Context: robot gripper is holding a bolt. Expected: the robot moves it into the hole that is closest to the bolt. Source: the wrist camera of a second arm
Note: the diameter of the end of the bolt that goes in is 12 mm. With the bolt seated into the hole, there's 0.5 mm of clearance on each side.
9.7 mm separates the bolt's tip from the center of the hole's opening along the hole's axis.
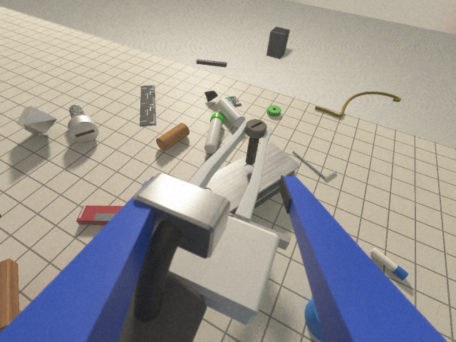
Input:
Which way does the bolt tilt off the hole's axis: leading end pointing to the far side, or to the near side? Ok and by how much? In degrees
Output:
0°
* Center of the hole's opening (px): (249, 167)
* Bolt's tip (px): (250, 161)
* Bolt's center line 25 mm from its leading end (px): (252, 147)
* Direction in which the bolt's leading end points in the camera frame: [-0.05, 0.66, 0.75]
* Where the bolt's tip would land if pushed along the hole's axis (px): (249, 167)
